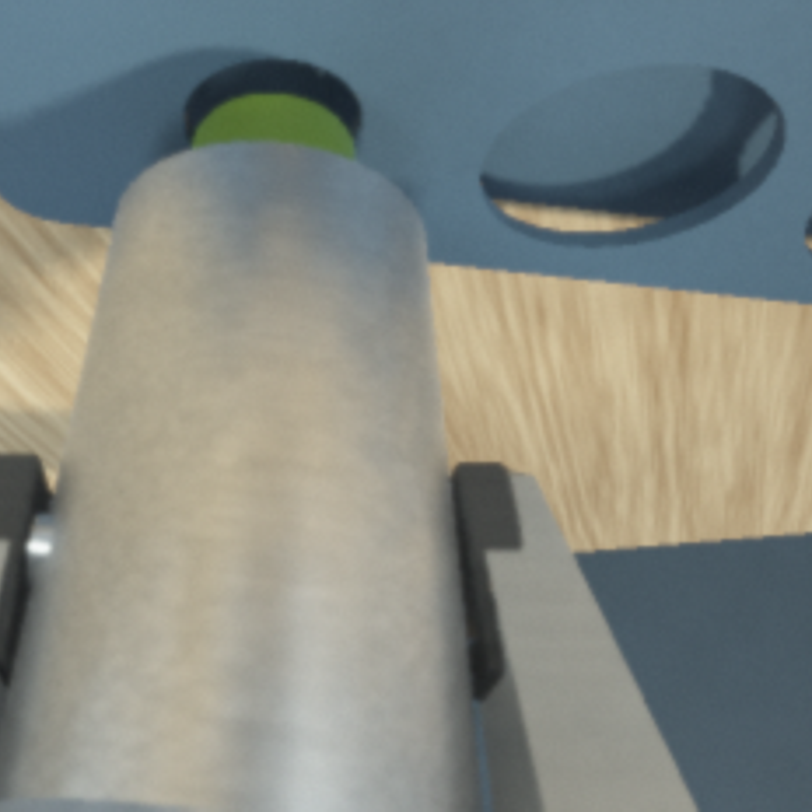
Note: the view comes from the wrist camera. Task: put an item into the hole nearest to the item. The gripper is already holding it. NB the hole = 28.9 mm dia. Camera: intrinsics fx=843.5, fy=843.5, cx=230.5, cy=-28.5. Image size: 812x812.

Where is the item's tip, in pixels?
[274, 145]
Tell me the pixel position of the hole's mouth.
[272, 122]
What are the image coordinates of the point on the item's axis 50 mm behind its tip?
[252, 496]
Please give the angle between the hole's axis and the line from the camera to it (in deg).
49.5 degrees
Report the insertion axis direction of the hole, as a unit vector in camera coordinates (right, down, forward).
[0.02, -0.63, 0.77]
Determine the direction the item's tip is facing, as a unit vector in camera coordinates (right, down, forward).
[0.09, -0.63, 0.77]
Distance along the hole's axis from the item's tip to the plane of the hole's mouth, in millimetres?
5 mm
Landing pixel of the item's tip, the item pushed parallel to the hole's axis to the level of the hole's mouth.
[273, 122]
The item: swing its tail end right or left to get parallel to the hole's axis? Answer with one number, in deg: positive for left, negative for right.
-3.9
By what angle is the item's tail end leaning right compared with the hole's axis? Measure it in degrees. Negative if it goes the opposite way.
-3.9
